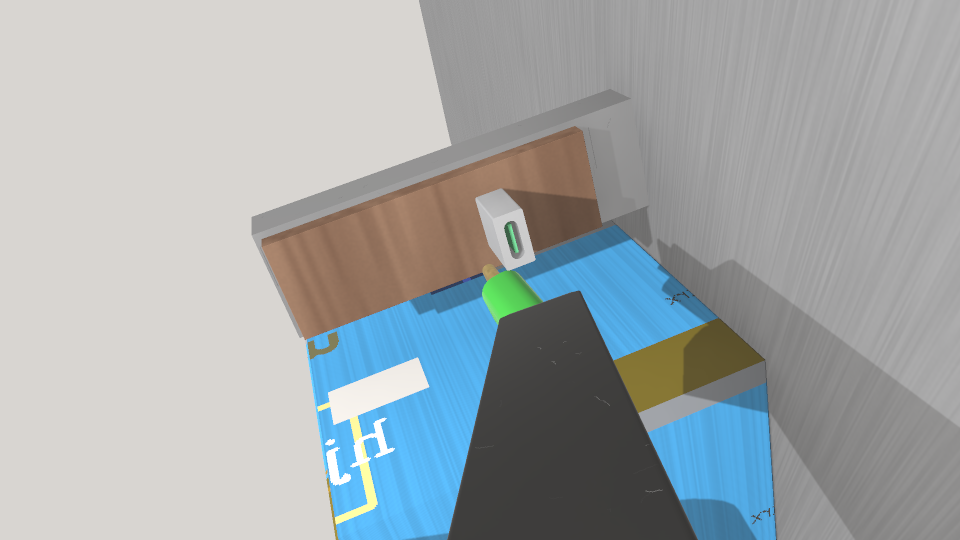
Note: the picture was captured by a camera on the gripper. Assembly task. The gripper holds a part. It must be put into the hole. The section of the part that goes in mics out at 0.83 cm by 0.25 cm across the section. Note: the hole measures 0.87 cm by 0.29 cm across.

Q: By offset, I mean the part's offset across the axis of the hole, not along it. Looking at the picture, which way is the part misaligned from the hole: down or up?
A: Down
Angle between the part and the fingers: 19 degrees

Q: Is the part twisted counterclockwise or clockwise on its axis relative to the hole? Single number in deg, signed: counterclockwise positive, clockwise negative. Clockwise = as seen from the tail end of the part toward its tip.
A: 9

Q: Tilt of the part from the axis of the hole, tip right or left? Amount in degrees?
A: Left, 3 degrees

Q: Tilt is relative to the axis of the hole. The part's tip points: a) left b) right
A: a
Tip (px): (494,281)
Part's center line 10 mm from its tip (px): (512,304)
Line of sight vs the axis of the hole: 29 degrees
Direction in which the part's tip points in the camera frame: [-0.31, -0.40, 0.86]
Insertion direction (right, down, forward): [-0.27, -0.41, 0.87]

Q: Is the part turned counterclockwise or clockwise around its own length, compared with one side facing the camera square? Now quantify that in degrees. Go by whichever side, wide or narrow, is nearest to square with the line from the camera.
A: Clockwise, 10 degrees
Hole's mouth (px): (514,240)
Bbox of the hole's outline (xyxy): [504, 220, 524, 258]
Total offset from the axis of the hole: 8.0 mm
